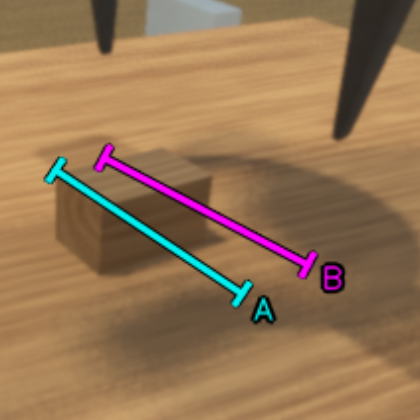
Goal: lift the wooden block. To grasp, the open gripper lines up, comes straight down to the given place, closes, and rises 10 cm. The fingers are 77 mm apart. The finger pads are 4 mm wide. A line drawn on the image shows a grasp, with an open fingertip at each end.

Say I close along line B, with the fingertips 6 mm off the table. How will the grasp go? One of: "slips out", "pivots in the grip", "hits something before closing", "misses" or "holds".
slips out
